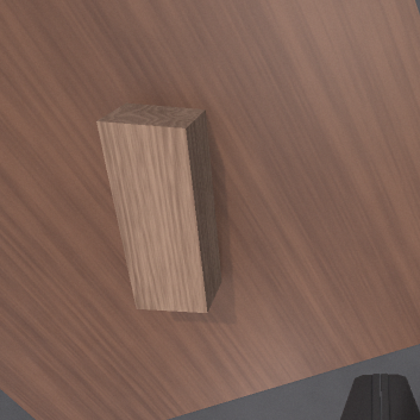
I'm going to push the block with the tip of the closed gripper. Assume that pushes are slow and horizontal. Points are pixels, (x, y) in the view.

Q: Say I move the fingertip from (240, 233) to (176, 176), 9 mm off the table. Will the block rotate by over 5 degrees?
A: Yes.
